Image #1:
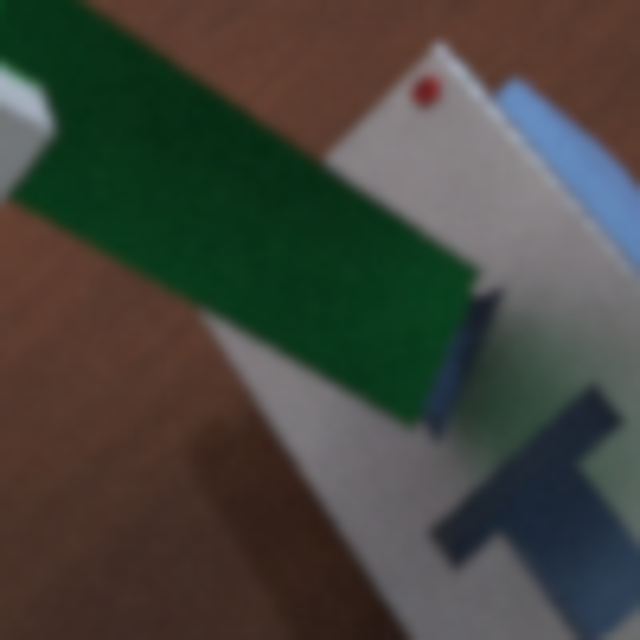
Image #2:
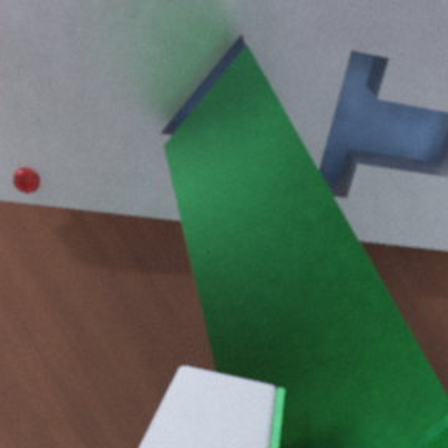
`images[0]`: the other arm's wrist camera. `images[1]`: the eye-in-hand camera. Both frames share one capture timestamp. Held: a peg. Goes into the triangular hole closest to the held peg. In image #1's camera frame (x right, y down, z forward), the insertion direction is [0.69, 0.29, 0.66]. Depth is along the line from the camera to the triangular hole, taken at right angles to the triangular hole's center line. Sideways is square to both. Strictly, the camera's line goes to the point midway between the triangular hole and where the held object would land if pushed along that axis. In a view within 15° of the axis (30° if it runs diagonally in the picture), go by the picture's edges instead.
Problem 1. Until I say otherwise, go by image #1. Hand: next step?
It's lined up and straight, so slide it straight in.
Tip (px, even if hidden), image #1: (411,341)
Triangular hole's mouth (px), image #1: (432,355)
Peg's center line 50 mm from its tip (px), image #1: (191,206)
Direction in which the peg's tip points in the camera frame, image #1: [0.70, 0.29, 0.66]
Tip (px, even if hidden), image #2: (232,119)
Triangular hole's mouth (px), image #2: (228,108)
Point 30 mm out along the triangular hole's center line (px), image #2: (257,176)
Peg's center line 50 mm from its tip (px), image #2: (291,257)
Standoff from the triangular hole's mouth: 5.4 mm
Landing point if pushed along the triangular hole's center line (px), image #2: (227,108)
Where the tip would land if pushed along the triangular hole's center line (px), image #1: (432,354)

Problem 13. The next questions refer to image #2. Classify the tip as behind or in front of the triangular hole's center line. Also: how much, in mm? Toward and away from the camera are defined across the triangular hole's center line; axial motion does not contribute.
In front, 0.1 mm

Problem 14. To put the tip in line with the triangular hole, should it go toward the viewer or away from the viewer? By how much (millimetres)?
Away, 0.1 mm
